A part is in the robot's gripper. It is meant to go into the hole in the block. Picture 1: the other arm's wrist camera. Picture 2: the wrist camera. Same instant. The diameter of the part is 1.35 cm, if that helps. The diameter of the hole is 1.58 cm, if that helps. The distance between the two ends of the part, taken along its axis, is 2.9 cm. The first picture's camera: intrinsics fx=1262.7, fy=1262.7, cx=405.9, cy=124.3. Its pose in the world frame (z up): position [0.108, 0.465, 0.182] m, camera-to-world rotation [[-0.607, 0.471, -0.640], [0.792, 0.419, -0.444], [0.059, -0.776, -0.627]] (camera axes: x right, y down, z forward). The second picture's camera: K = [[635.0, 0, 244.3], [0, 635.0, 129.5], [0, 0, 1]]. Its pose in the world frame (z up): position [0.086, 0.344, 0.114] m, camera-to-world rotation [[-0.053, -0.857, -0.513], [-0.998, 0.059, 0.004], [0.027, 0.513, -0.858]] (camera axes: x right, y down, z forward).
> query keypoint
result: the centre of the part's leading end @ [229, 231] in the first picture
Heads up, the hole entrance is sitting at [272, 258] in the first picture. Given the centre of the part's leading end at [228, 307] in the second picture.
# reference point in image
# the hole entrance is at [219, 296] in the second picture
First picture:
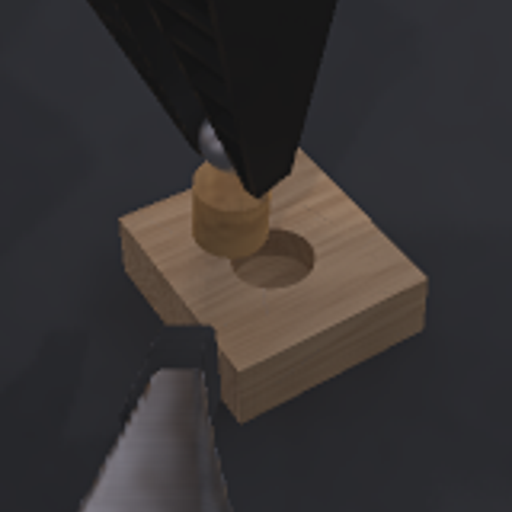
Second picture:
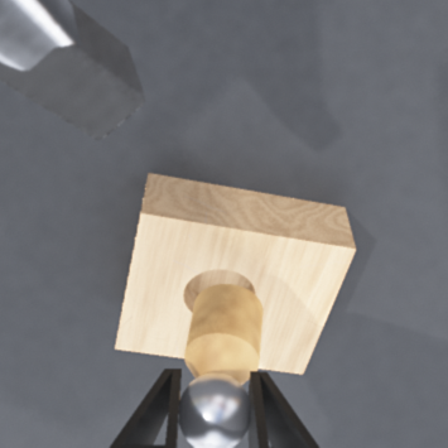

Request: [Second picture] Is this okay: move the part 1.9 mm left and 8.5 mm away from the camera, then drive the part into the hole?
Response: No. Tilt the part's back end 6° right, pivoting on its leading end. Then make that move, and push it straight in.
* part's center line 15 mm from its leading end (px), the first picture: [233, 172]
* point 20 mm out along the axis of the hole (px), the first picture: [272, 177]
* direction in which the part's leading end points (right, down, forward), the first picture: [-0.14, 0.72, 0.68]
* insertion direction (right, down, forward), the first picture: [-0.06, 0.78, 0.63]
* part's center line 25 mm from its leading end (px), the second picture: [213, 423]
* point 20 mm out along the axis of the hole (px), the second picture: [218, 373]
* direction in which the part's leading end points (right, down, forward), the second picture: [0.08, -0.51, 0.86]
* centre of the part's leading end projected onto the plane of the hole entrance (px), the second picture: [228, 266]
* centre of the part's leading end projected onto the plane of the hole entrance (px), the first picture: [231, 276]
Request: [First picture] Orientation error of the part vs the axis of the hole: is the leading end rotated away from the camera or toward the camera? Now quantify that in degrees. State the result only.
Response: away, 5°
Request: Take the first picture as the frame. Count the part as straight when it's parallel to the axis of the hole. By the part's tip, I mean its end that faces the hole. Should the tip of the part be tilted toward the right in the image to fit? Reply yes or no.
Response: yes
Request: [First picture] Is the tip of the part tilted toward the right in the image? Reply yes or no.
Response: no
